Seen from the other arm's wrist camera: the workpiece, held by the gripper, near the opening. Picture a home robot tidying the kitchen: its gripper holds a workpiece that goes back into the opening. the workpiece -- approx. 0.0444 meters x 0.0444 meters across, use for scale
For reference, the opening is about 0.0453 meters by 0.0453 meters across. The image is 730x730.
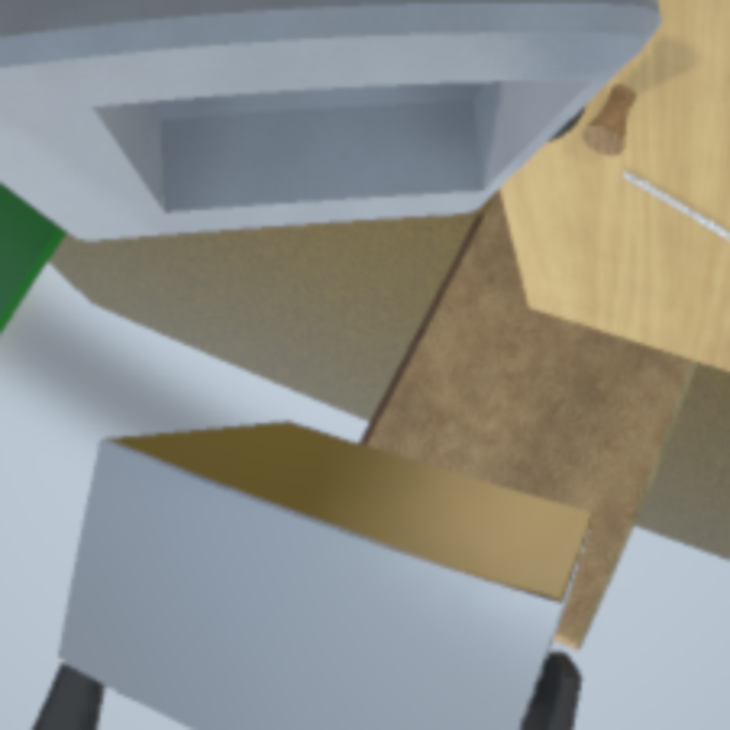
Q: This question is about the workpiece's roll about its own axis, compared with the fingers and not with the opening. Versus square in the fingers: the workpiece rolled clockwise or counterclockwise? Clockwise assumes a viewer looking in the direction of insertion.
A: counterclockwise
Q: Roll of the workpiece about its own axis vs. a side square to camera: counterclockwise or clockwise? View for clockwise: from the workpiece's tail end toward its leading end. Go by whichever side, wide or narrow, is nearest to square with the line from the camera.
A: counterclockwise
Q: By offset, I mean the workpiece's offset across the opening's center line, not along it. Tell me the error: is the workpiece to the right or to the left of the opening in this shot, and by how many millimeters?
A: To the right, 2.5 millimeters
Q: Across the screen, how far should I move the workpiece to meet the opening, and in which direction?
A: 2.5 mm to the left
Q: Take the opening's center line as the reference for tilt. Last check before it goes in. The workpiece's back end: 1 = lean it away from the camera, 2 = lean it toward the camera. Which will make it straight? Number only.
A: 2
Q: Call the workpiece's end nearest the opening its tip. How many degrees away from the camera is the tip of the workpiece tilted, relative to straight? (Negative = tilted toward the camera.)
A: -5°
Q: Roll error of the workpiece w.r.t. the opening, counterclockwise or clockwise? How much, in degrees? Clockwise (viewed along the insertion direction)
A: 24° counterclockwise
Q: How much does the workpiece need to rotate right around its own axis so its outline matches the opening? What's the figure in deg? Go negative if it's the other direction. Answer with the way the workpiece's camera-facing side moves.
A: 24
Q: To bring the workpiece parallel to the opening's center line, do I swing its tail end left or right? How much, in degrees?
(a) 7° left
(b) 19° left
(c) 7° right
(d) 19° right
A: d
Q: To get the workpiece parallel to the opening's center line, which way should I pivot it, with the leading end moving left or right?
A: left
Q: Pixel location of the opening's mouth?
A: (334, 156)
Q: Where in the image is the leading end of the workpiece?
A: (385, 486)
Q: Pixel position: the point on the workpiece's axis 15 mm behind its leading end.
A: (351, 610)
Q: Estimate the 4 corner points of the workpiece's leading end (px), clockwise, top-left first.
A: (100, 437), (287, 419), (594, 512), (562, 600)
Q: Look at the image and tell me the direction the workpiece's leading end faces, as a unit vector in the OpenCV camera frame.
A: [0.25, -0.97, 0.01]
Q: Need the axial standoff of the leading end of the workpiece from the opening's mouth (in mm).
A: 37.1
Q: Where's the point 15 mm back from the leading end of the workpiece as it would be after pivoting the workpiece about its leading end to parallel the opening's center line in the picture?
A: (396, 617)
